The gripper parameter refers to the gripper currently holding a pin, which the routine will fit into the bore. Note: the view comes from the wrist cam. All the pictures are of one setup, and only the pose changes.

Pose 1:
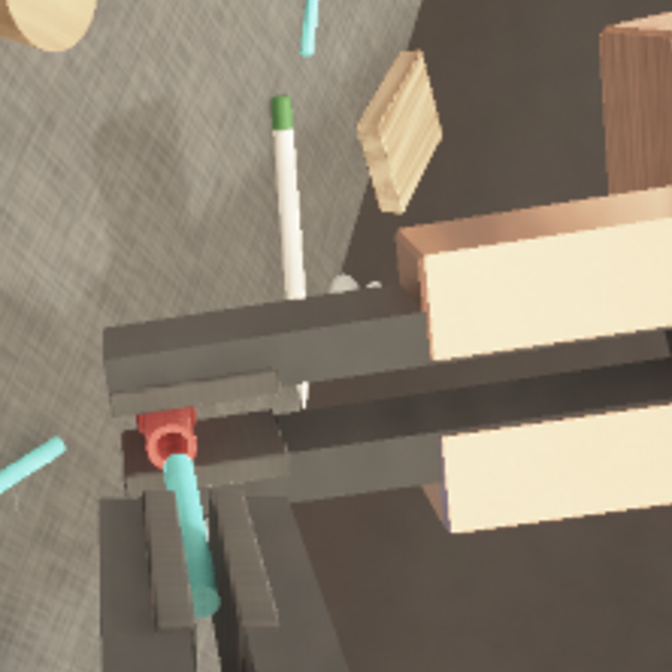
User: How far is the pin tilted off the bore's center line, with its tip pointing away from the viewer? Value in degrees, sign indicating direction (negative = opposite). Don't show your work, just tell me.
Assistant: 0
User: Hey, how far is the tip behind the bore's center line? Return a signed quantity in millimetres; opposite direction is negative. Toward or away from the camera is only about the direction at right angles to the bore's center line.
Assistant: -3.1
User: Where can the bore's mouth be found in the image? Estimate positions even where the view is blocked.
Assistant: (171, 447)

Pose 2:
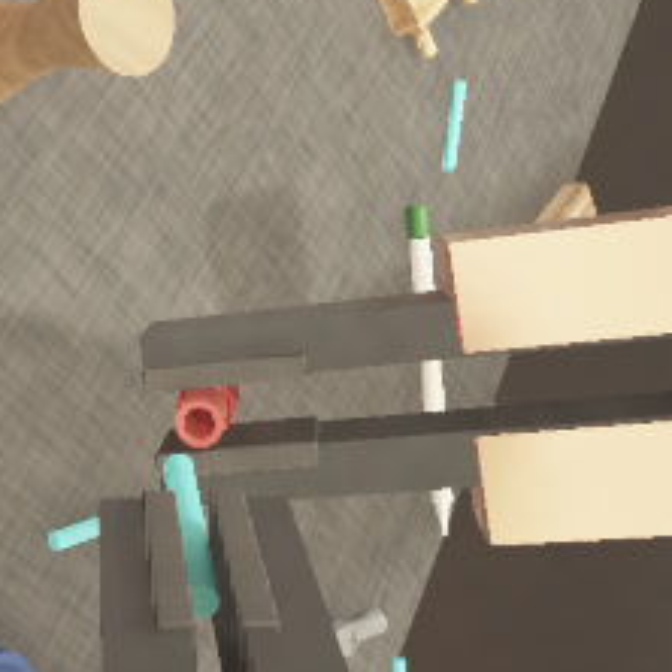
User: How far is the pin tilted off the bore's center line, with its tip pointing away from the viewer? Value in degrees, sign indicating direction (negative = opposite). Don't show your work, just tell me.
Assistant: -7
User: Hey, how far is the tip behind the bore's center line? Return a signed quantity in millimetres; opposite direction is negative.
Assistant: +2.3
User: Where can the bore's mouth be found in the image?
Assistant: (199, 423)

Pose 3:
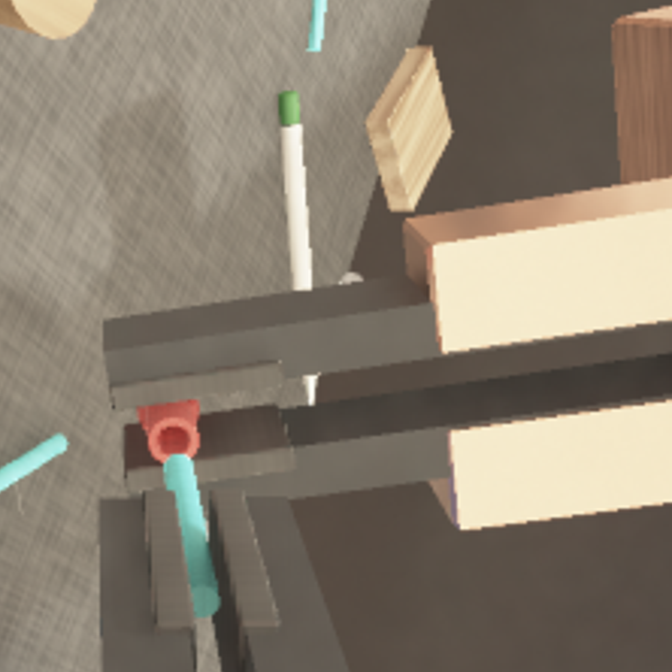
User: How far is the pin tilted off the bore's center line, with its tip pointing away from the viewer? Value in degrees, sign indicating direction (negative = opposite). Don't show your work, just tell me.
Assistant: 0
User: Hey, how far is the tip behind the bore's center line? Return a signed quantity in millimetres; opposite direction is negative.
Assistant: 0.0
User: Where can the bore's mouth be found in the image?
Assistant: (173, 441)

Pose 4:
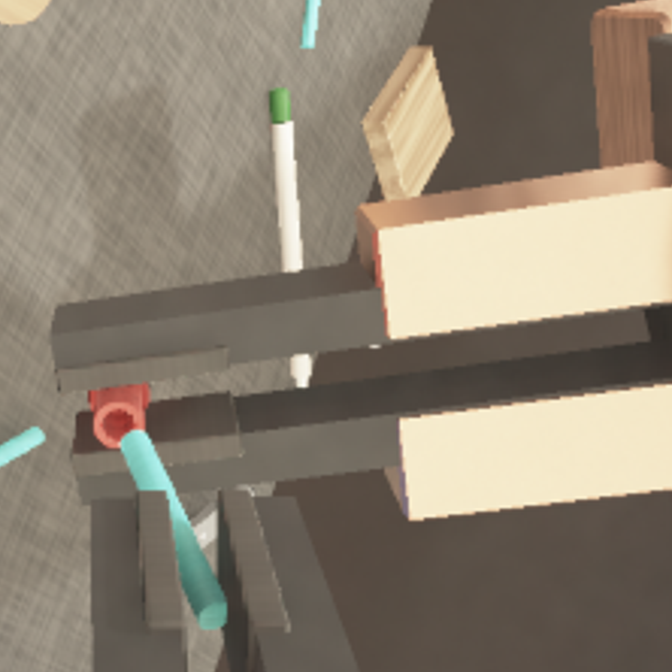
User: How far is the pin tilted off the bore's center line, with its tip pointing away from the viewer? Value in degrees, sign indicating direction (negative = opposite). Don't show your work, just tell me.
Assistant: -14
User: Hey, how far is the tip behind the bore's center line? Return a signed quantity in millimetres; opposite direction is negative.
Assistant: -2.2
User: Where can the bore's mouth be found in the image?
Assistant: (118, 425)

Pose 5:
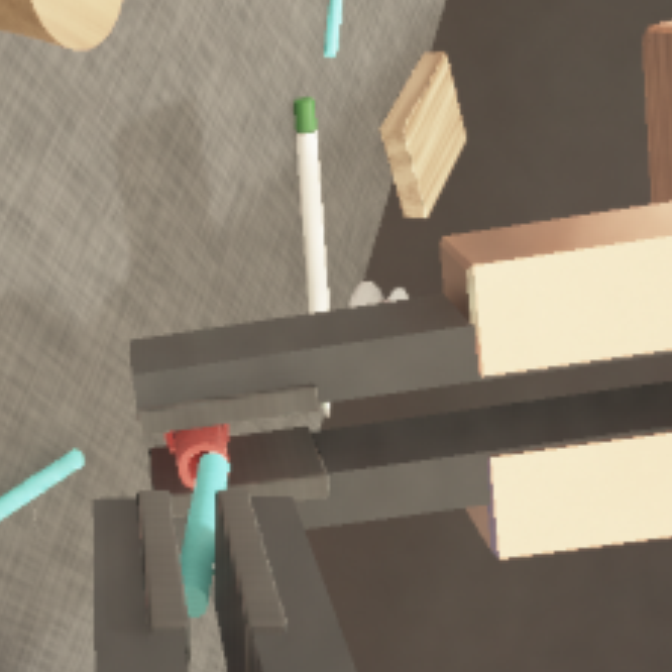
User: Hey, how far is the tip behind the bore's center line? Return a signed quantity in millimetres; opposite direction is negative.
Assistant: -1.7
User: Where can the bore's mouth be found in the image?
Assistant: (204, 467)

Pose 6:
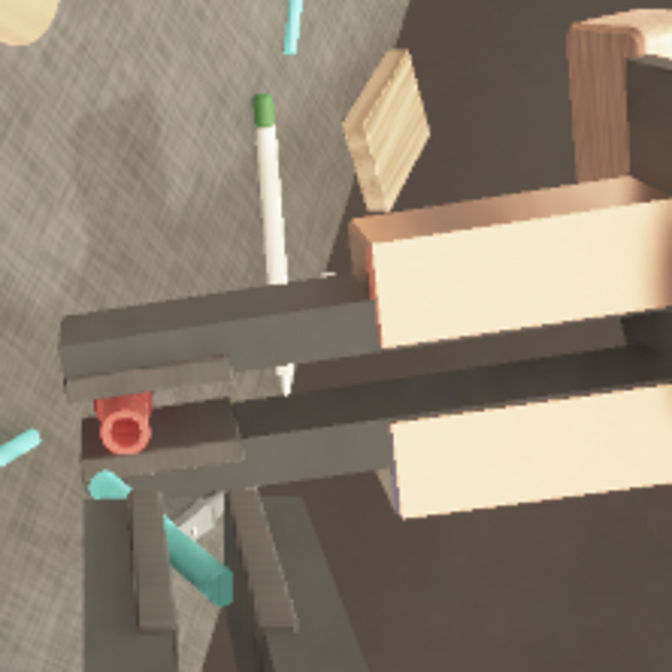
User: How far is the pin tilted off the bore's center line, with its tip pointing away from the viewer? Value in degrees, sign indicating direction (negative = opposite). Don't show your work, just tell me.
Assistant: +4
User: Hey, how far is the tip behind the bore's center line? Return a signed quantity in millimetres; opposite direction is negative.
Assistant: -0.3
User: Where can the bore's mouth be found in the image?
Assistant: (125, 432)

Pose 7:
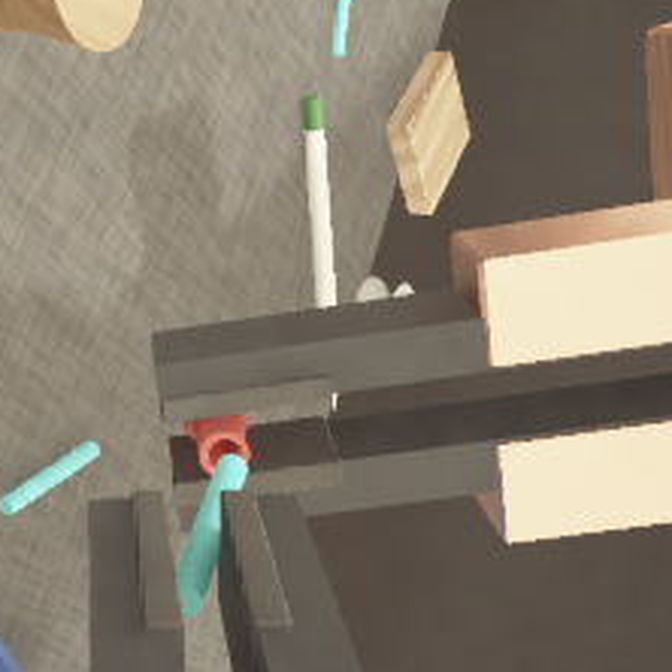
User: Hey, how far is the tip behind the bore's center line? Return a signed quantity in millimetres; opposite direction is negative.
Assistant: -3.3
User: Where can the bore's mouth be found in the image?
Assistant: (224, 455)
